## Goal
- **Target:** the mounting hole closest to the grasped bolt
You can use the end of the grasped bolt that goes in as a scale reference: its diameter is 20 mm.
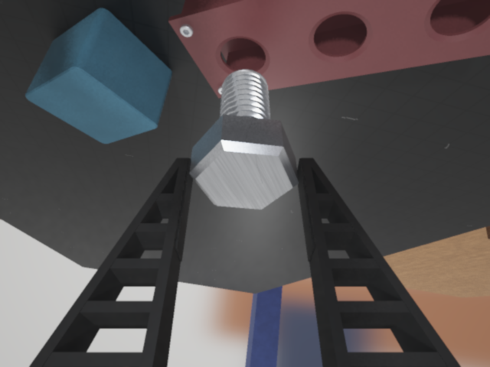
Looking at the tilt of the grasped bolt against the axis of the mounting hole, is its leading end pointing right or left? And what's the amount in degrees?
5° left
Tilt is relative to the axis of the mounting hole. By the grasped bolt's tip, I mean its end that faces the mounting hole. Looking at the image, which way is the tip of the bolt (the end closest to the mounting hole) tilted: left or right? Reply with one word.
left
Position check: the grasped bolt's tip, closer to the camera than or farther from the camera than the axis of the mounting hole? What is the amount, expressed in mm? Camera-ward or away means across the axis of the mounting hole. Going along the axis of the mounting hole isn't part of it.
0.0 mm
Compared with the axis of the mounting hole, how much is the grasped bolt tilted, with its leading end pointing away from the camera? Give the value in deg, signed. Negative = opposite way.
16
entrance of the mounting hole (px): (242, 59)
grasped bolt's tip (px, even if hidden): (244, 89)
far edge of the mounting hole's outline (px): (240, 75)
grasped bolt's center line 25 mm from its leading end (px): (244, 128)
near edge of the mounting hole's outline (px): (245, 40)
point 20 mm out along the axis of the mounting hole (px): (236, 94)
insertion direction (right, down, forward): [0.12, -0.90, 0.41]
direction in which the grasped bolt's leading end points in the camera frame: [0.00, -0.77, 0.64]
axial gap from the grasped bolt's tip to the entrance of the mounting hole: 16.3 mm
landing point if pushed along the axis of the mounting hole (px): (249, 60)
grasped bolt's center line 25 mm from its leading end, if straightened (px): (237, 139)
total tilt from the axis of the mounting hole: 17°
